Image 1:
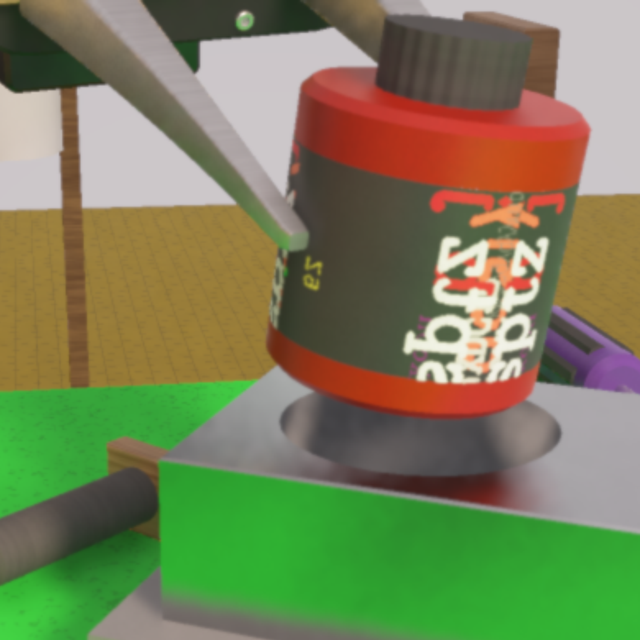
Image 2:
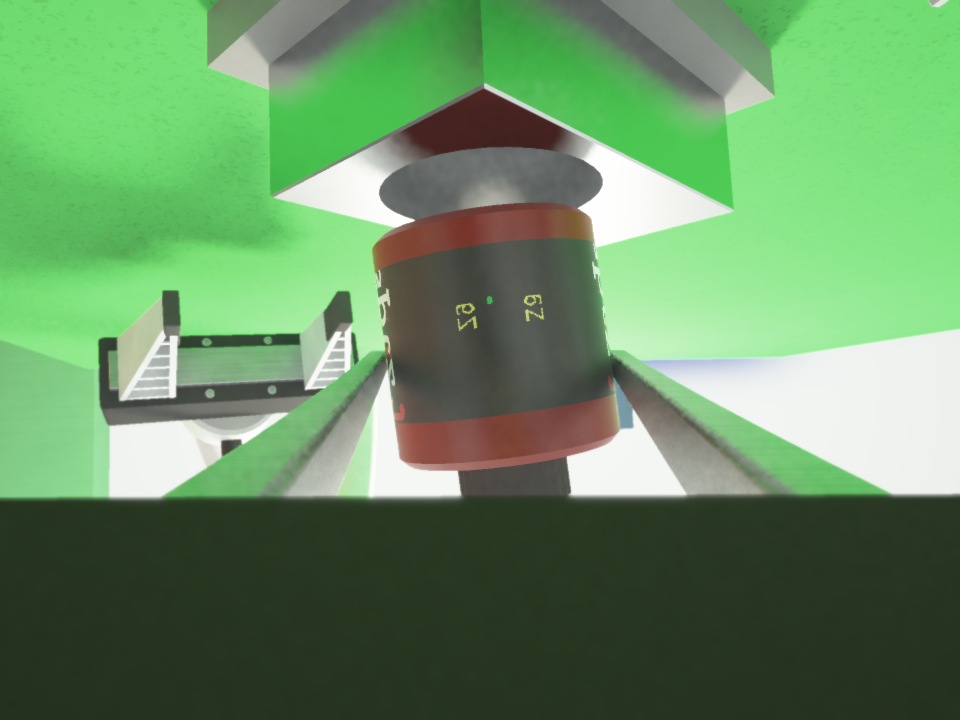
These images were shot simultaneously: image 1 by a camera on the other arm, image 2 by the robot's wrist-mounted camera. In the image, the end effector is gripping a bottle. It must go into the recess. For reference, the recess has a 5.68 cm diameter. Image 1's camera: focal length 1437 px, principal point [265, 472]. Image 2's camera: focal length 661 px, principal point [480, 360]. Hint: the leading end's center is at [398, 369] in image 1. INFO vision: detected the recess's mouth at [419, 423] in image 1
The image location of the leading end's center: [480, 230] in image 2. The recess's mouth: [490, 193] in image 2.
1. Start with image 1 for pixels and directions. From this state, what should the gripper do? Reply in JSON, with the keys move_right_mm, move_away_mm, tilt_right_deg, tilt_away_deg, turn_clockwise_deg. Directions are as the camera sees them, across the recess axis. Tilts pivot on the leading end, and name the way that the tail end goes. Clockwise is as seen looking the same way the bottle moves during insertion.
{"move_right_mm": 4.8, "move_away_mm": -1.9, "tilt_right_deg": -7, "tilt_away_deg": 2, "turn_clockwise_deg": 0}
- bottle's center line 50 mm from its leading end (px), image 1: [442, 120]
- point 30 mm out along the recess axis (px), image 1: [426, 278]
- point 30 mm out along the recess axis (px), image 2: [496, 309]
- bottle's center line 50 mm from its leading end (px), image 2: [507, 430]
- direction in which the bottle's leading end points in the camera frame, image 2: [-0.13, -0.99, 0.00]
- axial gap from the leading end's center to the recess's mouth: 11 mm
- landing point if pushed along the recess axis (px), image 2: [478, 188]
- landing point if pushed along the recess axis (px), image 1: [395, 419]
